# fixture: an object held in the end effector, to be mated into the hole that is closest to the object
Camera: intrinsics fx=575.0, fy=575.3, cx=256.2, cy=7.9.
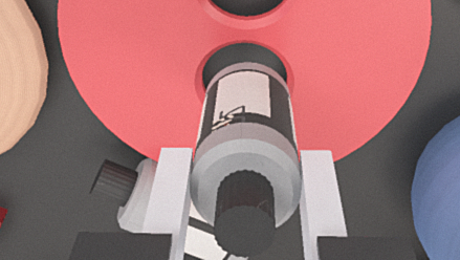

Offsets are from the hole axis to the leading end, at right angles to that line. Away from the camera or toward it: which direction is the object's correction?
Away from the camera.
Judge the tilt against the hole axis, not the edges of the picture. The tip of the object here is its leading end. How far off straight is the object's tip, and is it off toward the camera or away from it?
8°, away from the camera
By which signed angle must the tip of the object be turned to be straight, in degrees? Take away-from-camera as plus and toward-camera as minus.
-8°
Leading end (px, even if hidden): [247, 98]
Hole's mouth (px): [244, 83]
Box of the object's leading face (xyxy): [212, 66, 283, 130]
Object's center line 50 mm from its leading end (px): [245, 209]
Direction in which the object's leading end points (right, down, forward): [0.00, -0.30, 0.95]
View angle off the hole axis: 34 degrees
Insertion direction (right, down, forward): [0.00, -0.44, 0.90]
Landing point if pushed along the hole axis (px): [248, 72]
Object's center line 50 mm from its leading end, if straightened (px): [244, 236]
